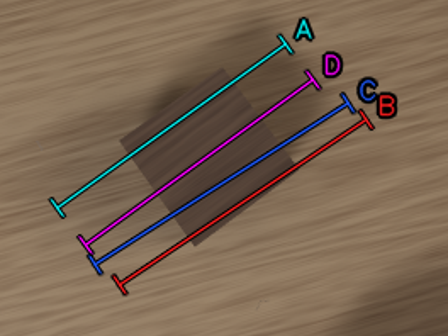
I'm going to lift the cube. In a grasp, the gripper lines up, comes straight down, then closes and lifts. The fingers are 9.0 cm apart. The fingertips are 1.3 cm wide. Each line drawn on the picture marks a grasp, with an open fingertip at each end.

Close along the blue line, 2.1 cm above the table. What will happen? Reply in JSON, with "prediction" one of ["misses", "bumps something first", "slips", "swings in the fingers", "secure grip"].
{"prediction": "secure grip"}
